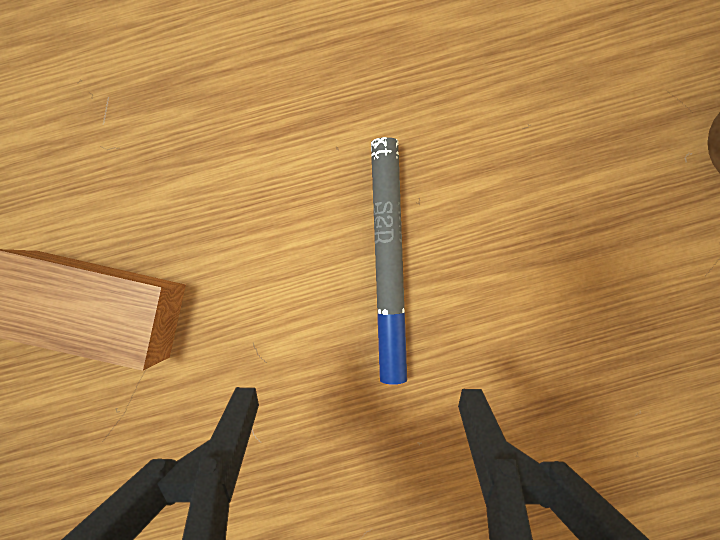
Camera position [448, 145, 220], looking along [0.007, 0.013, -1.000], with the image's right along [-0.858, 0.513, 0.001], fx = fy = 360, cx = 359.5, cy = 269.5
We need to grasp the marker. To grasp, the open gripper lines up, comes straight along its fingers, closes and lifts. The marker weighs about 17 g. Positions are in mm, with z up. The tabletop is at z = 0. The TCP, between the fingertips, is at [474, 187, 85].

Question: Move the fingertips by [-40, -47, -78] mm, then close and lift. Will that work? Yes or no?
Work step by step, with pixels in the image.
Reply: Open fingertips: [311, 245] and [440, 246]
Their height above the table: 8 mm
Way in: clear.
The fingers overlap it by 12 mm from their tips.
Width at the pads: 16 mm
Once gripped, the pads press on it about 5° from head-on.
Weight: about 17 g
Center of mass: [389, 262]
The pads can hold that.
Answer: Yes

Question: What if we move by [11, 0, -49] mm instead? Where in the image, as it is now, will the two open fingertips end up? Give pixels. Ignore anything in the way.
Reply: [266, 372] and [415, 373]

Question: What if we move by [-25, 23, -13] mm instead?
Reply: [347, 402] and [531, 403]
